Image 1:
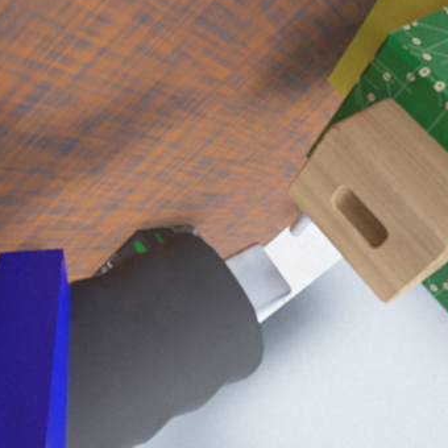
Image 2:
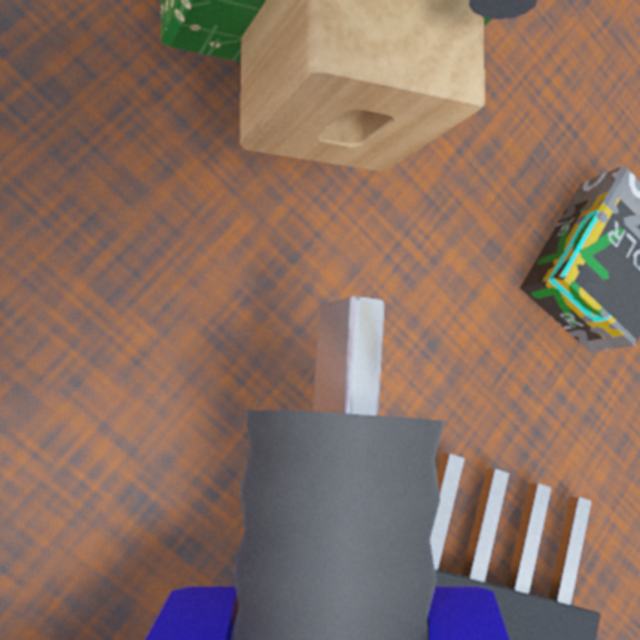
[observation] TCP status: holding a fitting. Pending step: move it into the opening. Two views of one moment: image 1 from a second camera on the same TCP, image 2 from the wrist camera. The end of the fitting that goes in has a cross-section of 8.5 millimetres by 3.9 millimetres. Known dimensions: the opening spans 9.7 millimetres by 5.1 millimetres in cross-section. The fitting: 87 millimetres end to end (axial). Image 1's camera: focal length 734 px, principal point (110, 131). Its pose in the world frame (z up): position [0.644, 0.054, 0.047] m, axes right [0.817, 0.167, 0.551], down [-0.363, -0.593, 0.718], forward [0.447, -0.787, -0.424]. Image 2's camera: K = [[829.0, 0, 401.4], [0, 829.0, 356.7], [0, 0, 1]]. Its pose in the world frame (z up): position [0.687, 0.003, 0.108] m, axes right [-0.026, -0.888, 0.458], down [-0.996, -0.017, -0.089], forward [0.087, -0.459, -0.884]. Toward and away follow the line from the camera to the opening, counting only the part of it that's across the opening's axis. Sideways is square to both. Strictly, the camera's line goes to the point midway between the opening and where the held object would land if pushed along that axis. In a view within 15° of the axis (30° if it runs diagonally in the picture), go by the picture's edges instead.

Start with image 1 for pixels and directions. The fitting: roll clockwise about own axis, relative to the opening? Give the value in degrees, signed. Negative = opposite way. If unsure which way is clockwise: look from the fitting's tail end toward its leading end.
4

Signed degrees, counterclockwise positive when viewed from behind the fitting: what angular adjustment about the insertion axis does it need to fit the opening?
+4

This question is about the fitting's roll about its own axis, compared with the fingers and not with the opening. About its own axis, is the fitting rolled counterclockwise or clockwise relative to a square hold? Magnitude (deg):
31 deg clockwise

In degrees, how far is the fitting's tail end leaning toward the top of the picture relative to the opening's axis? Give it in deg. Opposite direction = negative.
2

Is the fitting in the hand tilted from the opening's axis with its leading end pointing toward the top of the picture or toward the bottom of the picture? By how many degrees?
2 deg down

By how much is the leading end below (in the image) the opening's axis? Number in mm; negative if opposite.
-0.1

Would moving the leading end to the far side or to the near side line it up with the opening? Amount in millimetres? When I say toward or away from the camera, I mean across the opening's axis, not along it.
0.3 mm to the far side

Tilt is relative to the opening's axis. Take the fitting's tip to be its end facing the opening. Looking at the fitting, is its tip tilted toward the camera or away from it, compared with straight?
away
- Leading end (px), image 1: (269, 271)
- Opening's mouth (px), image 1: (358, 217)
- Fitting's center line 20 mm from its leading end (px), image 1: (155, 334)
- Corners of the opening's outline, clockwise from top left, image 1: (343, 183), (390, 234), (373, 251), (329, 201)
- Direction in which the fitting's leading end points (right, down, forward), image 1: [0.82, -0.30, 0.50]
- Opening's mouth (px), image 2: (354, 129)
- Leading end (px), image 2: (351, 303)
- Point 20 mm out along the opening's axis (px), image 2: (354, 314)
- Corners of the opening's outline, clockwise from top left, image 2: (315, 139), (351, 108), (396, 117), (357, 147)
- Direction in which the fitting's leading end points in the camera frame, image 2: [0.05, -0.99, 0.10]
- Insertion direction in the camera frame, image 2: [0.00, -1.00, 0.10]
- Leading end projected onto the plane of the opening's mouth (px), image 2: (351, 128)
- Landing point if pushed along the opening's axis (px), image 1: (359, 215)

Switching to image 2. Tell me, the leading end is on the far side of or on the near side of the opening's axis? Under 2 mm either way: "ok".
ok

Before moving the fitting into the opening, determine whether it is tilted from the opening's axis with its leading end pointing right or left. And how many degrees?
3 deg right

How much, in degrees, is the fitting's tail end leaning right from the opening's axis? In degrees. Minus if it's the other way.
-3
